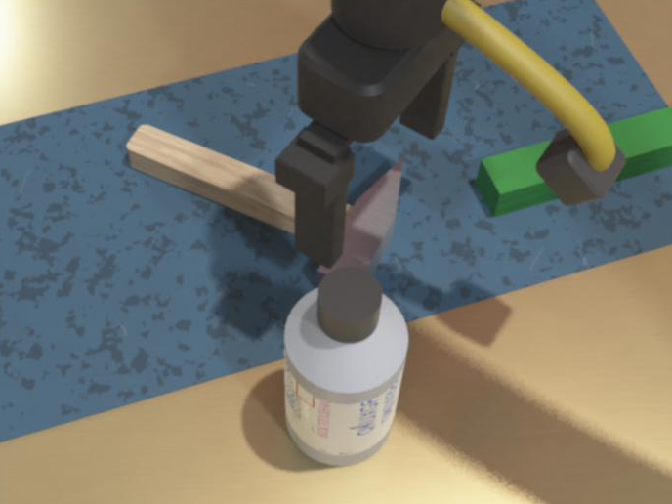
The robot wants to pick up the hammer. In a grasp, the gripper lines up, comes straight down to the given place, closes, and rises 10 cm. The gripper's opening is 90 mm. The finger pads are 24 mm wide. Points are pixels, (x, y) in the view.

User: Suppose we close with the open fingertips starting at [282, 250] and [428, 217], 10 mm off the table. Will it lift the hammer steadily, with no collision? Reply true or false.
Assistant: true
